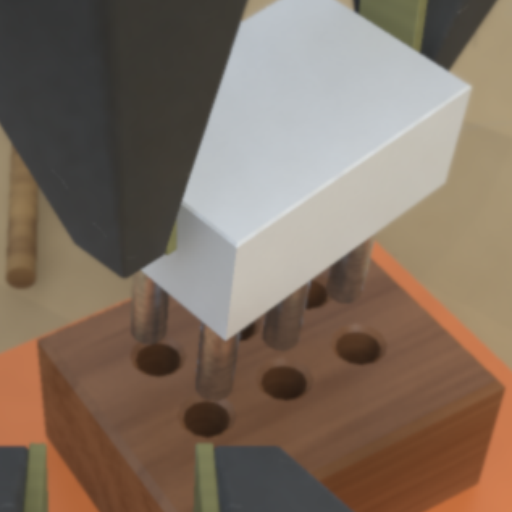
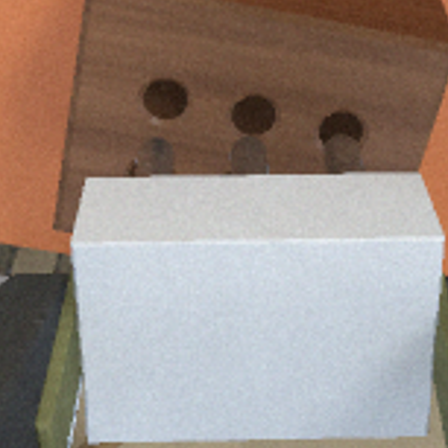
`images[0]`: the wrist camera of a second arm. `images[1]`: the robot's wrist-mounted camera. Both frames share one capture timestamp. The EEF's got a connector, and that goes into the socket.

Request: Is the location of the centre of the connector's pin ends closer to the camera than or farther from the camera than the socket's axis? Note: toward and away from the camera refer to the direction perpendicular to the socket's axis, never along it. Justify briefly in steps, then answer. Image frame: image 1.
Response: Image 1: leading end at (247, 309), socket at (258, 350)
Image 2: leading end at (249, 193), socket at (244, 156)
Let g be the gap along the axis, d the offset away from image 1's camera, and s the offset to the right in image 1
s ≈ -1.8 mm
In image 1 it looks 5.2 mm out along the axis: 0.68 g + 0.73 d + 0.01 s = 5.2
In image 2 it looks 0.6 mm across the axis (right is positive): -0.75 d - 0.66 s = 0.6
Solving: g = 6.8 mm, d = 0.8 mm
Final answer: farther
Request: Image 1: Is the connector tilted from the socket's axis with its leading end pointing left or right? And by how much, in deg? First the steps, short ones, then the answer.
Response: Leading end at (247, 309)
30 mm back along its center line: (270, 139)
If it were straight, that would be at (260, 126)
The difference has a component of 11.6 px right
At about 8.84 px/mm, that's 11.6 / 8.84 = 1.3 mm
Its tail end leans asin(1.3 / 30) = 2° that way, so its leading end points left
Final answer: 2° left
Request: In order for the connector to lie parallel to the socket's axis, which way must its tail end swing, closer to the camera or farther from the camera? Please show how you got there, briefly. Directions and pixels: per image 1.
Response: Leading end at (247, 309)
30 mm back along its center line: (270, 139)
If it were straight, that would be at (260, 126)
The difference has a component of 11.6 px closer to the camera
At about 5.5 px/mm, that's 11.6 / 5.5 = 2.1 mm
Its tail end leans asin(2.1 / 30) = 4° that way, so its leading end points farther from the camera
Final answer: farther
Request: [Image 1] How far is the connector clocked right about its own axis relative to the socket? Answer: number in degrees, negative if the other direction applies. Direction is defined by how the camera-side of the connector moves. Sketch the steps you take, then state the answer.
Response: Across its leading end, its midline runs from (206, 276) to (290, 344)
Matched to the socket, that would run from (216, 271) to (280, 349)
So it's rolled about 12° right
Final answer: +12
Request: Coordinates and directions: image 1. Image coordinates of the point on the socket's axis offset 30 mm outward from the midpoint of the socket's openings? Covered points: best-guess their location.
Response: (272, 176)
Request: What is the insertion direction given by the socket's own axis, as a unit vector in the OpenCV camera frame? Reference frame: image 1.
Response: [0.03, 0.68, 0.73]
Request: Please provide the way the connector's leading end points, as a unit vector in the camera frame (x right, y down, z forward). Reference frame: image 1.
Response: [-0.01, 0.62, 0.78]
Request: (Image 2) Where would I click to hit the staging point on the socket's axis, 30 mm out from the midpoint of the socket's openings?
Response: (244, 284)
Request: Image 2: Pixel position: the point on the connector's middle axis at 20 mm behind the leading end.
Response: (253, 270)
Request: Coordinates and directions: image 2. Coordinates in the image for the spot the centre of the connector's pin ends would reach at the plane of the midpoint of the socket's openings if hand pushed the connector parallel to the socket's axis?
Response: (248, 168)
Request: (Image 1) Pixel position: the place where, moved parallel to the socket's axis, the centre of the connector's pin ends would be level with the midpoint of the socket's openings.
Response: (245, 344)
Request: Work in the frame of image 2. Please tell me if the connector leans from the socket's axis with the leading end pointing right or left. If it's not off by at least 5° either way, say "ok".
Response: ok
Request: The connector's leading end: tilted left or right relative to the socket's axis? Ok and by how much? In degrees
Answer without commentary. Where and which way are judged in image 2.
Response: 1° left
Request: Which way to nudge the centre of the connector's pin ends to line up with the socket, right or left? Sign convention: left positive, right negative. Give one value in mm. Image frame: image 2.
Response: +0.6
